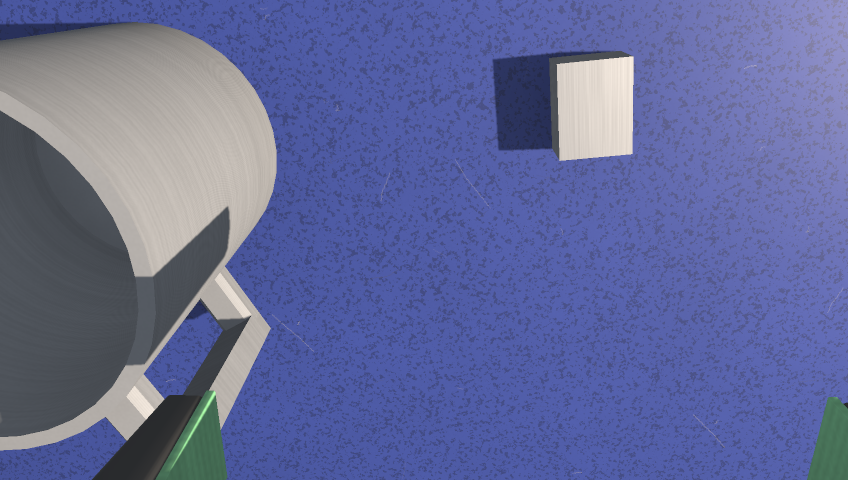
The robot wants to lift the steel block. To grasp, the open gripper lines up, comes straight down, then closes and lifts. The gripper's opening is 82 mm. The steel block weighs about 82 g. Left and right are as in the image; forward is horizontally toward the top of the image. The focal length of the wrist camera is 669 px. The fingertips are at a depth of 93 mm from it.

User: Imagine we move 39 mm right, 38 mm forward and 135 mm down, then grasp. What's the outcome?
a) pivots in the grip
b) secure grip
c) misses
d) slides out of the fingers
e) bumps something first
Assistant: b
